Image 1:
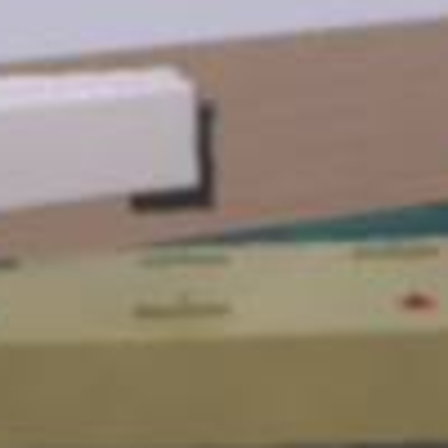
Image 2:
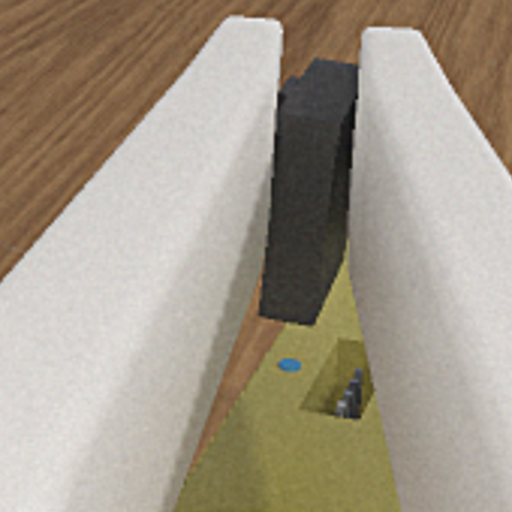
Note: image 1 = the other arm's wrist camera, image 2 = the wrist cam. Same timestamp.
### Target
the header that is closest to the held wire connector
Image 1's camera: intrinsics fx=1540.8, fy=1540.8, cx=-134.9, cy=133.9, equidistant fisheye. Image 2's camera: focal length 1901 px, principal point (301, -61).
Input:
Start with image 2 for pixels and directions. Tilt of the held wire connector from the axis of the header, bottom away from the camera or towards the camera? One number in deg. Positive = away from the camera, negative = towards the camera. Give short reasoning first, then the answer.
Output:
If it were straight, the held wire connector would be seen about 67° from end-on
It's seen about 66° from end-on
Its rear end leans 67 - 66 = 1° towards the camera, so its bottom points away from the camera
=> 1
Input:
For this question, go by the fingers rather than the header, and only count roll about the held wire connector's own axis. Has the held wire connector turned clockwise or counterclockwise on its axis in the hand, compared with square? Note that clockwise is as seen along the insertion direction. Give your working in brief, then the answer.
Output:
Across its bottom, its midline runs from (275, 284) to (329, 294)
Square in the fingers, that would run from (275, 285) to (330, 292)
So it's rolled about 9° clockwise
=> clockwise
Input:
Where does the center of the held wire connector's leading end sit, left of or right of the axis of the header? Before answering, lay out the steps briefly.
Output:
Bottom at (302, 289), header at (348, 377)
Gap along the axis ≈ 8.7 mm
Pushed straight in, it lands at (296, 377)
Its miss has a component of 52.0 px left
Scale that way ≈ 10.91 px/mm
Offset = 52.0 / 10.91 = 4.8 mm
=> left
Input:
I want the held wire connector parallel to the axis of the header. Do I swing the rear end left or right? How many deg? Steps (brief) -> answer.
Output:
Bottom at (302, 289)
10 mm back along its center line: (315, 185)
If it were straight, that would be at (310, 184)
The difference has a component of 5.3 px right
At about 11.2 px/mm, that's 5.3 / 11.2 = 0.5 mm
Its rear end leans asin(0.5 / 10) = 3° that way, so its bottom points left
=> left, 3°
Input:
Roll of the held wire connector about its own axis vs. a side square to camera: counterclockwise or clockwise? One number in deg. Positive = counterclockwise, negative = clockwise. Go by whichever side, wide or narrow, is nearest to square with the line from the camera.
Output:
-8
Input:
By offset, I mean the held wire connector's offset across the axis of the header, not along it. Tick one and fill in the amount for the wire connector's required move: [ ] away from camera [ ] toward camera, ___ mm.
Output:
Away from camera, 1.0 mm
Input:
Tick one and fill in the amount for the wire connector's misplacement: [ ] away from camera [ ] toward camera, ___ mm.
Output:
Toward camera, 1.0 mm
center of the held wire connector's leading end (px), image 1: (173, 207)
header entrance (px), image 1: (184, 260)
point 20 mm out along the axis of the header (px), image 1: (180, 153)
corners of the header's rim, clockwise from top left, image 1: (141, 257), (228, 254), (229, 263), (140, 266)
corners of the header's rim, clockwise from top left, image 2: (338, 337), (395, 347), (359, 420), (297, 409)
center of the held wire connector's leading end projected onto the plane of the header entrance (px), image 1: (174, 253)
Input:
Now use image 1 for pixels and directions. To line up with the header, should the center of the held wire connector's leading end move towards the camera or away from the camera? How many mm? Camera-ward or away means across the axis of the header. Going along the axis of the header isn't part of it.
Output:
towards, 4.5 mm
